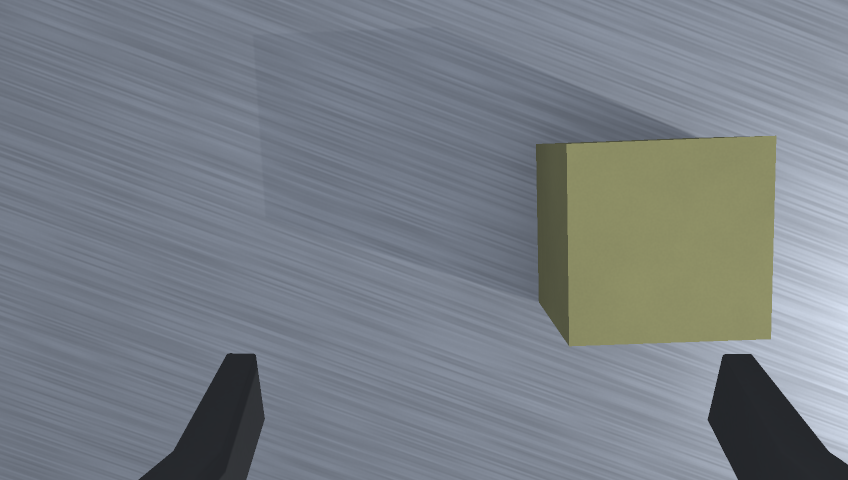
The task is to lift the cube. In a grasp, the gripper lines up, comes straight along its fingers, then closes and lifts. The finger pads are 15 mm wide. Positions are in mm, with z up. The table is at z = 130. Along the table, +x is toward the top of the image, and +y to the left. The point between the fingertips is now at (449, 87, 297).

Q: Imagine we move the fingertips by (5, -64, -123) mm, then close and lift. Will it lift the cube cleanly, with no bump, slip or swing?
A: Yes

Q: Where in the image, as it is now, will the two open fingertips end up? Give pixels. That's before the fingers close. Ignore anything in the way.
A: (528, 253) and (759, 253)

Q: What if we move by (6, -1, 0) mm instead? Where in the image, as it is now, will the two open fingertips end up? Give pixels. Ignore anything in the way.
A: (267, 357) and (724, 357)

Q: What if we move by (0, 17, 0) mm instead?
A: (163, 387) and (616, 388)

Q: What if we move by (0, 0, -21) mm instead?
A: (285, 352) and (673, 353)

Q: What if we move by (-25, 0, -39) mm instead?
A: (303, 435) and (642, 435)

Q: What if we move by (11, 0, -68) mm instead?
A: (318, 264) and (616, 264)

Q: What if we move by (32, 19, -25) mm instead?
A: (192, 194) and (583, 194)
